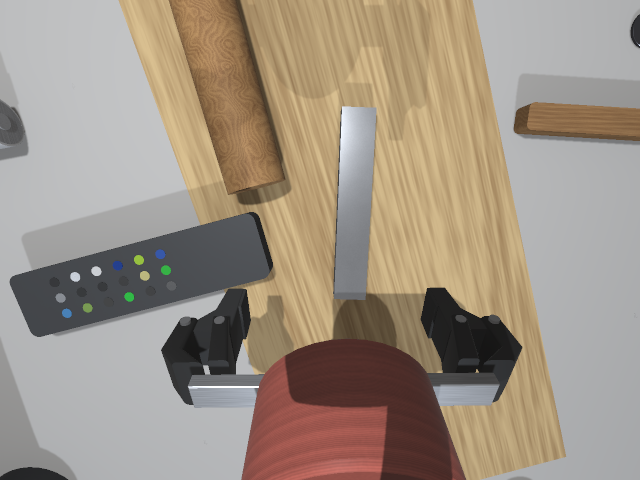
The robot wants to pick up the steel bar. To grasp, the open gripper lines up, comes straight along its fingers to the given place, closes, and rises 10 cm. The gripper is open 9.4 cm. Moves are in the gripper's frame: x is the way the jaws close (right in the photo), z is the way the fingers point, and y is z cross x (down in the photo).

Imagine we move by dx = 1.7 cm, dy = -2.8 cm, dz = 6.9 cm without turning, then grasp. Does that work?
No

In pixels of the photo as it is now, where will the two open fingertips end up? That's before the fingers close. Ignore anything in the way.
(287, 206) and (424, 205)

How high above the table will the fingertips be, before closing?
2.2 cm
